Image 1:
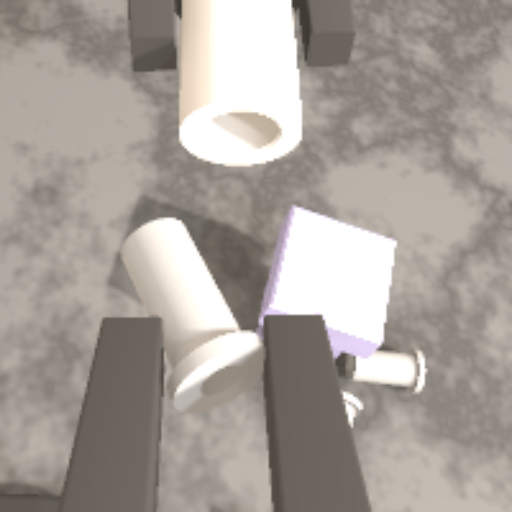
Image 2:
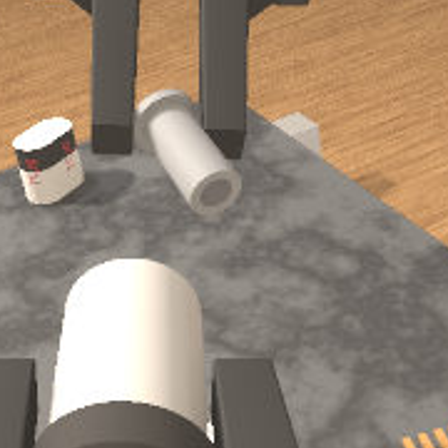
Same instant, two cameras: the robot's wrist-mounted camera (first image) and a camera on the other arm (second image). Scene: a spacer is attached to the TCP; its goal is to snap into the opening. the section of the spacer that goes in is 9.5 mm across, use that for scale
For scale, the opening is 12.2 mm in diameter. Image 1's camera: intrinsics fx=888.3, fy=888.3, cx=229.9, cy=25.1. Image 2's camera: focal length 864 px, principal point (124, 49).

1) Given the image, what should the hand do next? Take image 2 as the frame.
Swing the spacer's back end 24° right and 12° farther from the camera, pivoting on its tip. Move the spacer 13.3 mm left and 6.5 mm farther from the camera. Then slide it straight in.
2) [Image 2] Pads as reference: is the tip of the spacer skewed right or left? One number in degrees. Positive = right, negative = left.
+25
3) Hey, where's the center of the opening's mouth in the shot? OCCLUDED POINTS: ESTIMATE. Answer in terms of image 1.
(240, 134)
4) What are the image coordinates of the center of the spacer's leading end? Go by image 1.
(153, 242)
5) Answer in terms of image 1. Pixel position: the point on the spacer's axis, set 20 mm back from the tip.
(215, 366)
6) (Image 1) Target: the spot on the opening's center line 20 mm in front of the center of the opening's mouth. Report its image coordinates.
(244, 251)
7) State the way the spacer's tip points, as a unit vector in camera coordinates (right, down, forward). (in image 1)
[-0.44, -0.60, 0.67]
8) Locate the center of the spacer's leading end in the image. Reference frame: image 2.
(216, 193)
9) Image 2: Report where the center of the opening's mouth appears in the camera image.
(133, 314)
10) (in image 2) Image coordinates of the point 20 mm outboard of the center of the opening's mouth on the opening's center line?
(137, 233)
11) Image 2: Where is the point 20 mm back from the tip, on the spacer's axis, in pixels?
(166, 123)
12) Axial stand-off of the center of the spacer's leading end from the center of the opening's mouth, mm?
21.9 mm
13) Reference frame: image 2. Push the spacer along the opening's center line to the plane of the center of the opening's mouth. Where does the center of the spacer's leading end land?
(224, 276)
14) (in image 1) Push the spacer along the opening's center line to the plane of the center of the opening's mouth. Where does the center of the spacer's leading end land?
(158, 109)
